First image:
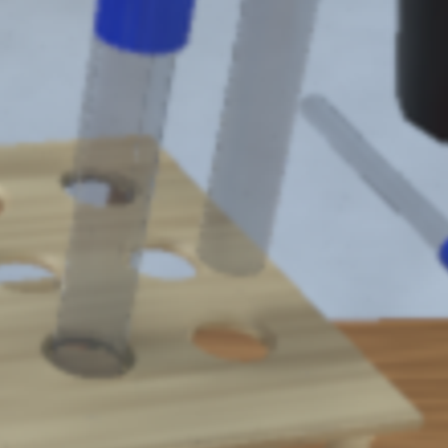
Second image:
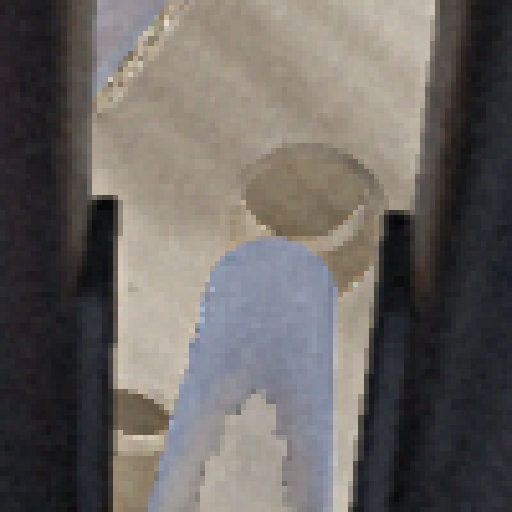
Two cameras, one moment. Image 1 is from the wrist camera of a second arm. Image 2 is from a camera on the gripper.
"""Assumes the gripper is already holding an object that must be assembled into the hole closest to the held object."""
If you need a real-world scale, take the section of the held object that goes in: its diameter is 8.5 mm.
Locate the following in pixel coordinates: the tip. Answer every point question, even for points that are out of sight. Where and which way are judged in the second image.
x=270, y=304
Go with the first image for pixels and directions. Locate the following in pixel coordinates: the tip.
x=230, y=260
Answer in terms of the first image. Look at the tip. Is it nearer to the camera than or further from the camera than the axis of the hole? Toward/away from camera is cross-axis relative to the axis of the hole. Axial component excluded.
Further
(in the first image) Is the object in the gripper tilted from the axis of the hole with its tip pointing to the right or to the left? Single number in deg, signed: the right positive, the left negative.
0
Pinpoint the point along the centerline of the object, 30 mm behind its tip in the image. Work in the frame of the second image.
x=252, y=437
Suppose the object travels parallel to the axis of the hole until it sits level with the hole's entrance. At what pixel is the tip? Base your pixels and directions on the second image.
x=271, y=276
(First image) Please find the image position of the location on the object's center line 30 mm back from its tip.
x=274, y=33
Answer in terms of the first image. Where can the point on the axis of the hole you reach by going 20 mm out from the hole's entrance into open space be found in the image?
x=260, y=192
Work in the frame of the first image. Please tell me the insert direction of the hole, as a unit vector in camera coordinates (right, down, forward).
[-0.11, 0.89, 0.44]
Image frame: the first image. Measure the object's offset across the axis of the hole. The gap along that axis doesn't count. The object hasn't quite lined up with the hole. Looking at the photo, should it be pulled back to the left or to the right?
It should be pulled back to the right.
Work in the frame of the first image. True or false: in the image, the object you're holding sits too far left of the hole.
True
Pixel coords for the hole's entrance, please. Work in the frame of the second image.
x=304, y=235
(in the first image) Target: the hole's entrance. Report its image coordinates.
x=231, y=335
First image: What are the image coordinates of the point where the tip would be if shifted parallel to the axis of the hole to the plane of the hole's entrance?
x=218, y=321
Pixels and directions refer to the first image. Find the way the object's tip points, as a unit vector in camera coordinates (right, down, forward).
[-0.11, 0.90, 0.42]
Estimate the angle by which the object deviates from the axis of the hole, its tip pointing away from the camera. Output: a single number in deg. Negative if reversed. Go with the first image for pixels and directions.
-1
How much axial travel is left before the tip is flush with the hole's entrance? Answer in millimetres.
8.7 mm
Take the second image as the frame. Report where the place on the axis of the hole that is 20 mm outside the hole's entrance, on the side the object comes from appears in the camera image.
x=305, y=301
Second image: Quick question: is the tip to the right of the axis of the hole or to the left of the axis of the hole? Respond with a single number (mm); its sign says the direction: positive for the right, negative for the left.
-2.0
